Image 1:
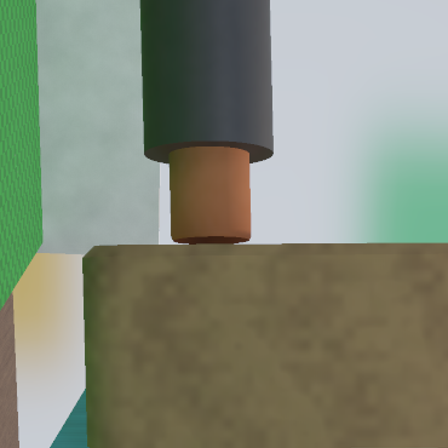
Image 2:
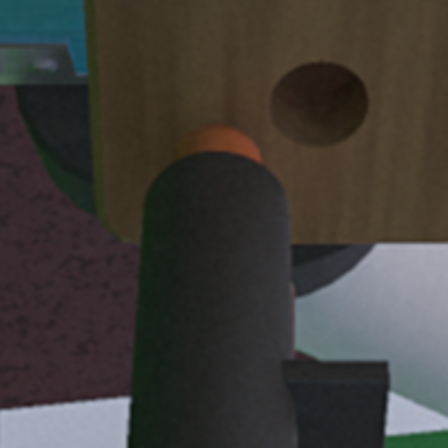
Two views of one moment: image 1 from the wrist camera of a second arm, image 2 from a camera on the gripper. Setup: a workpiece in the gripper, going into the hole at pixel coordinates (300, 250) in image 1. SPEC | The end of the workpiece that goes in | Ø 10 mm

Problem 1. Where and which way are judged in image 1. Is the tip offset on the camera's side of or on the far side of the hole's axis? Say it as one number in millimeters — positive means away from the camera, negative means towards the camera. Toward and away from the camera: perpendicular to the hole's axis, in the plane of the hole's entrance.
-6
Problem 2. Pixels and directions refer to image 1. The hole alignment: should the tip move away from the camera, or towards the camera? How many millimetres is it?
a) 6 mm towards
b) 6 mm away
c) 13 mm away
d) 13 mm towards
b
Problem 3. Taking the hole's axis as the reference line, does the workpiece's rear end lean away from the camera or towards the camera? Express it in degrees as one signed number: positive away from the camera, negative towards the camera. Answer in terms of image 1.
4
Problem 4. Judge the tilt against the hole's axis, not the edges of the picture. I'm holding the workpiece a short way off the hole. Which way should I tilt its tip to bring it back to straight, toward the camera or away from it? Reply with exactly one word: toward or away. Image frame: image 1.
away
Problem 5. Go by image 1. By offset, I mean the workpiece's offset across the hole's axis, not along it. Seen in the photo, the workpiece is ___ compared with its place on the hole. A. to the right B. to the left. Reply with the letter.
B
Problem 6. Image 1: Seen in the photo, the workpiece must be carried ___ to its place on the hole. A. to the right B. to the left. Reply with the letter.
A
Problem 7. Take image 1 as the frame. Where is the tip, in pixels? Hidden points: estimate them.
(211, 240)
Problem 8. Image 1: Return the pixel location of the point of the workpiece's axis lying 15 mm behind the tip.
(208, 119)
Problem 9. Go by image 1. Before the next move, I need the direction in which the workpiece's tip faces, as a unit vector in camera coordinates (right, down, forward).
[0.02, 1.00, 0.02]
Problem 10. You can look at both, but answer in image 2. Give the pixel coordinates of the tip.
(217, 161)
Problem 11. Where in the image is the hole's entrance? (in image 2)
(318, 105)
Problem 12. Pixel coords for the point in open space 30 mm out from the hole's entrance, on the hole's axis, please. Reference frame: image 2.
(331, 279)
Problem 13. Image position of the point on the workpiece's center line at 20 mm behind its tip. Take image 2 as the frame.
(215, 265)
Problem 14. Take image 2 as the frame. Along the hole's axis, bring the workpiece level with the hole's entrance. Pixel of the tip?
(217, 156)
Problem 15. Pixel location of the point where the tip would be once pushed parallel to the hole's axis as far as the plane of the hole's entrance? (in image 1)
(211, 248)
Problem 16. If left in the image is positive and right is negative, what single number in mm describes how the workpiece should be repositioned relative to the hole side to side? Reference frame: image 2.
-12 mm
